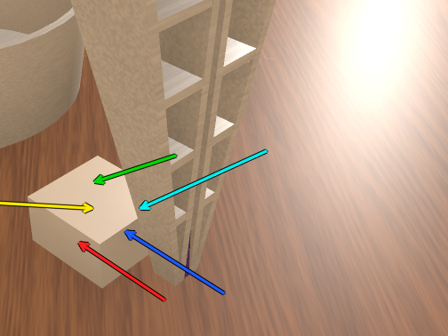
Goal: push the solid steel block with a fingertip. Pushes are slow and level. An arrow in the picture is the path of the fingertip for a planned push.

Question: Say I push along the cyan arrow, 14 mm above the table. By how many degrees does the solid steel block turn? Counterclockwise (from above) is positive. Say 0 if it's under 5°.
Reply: -12
